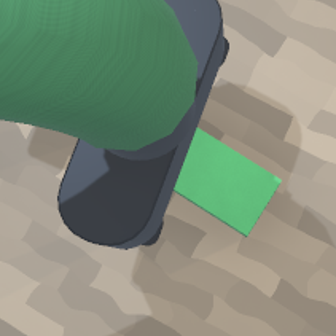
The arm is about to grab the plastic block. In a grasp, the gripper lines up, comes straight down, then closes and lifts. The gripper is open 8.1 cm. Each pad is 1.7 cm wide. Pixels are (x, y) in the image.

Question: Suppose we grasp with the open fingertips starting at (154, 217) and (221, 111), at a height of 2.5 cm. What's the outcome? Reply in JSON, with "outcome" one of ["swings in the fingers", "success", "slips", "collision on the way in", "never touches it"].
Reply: {"outcome": "success"}
